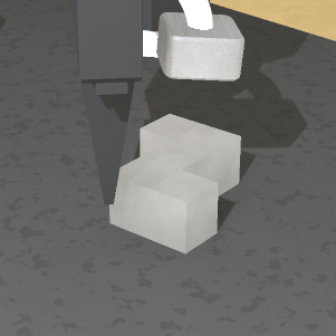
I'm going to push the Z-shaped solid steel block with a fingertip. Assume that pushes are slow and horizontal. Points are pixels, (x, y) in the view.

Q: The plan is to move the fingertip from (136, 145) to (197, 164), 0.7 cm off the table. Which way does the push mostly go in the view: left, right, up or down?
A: right

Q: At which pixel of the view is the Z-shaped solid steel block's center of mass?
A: (176, 178)

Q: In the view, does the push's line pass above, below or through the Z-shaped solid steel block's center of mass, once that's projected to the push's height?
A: Above it

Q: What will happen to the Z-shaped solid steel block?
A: It slides, and turns clockwise by about 25° (seen from above).
